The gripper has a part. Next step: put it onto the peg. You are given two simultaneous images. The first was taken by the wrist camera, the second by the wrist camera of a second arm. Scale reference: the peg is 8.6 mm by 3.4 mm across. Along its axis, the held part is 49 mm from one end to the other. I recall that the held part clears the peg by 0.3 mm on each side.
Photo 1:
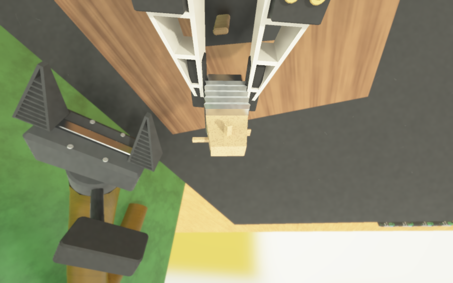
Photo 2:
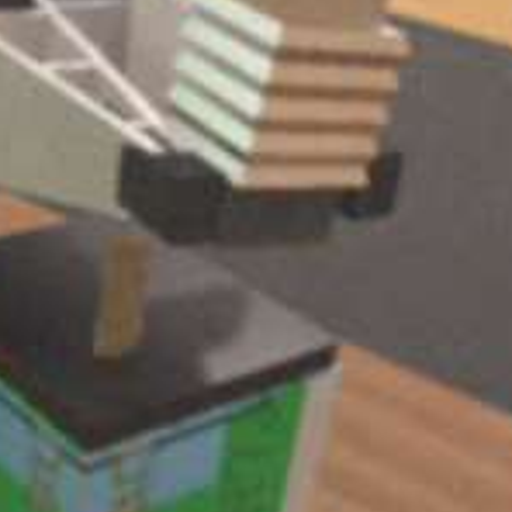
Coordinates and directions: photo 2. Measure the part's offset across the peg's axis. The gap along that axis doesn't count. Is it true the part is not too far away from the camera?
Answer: Yes
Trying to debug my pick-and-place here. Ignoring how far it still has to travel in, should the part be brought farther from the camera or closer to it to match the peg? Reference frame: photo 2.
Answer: Farther
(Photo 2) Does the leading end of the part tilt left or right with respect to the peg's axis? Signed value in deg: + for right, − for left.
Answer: -6
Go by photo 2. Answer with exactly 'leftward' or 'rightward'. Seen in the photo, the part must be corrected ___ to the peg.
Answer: leftward
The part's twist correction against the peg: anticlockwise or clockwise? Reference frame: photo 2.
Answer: The twist correction is anticlockwise.
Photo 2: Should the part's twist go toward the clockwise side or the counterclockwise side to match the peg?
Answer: counterclockwise
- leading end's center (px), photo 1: (224, 85)
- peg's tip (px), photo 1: (220, 31)
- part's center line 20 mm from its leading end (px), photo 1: (225, 107)
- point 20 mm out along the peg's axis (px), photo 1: (217, 49)
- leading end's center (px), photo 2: (243, 225)
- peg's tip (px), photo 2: (129, 238)
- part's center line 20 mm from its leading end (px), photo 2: (279, 90)
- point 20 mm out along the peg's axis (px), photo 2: (142, 121)
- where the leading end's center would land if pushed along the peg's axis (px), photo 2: (230, 303)
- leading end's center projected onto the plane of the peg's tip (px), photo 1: (225, 73)
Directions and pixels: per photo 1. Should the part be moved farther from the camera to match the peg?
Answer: No
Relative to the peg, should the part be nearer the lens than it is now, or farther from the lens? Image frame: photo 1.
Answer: Nearer
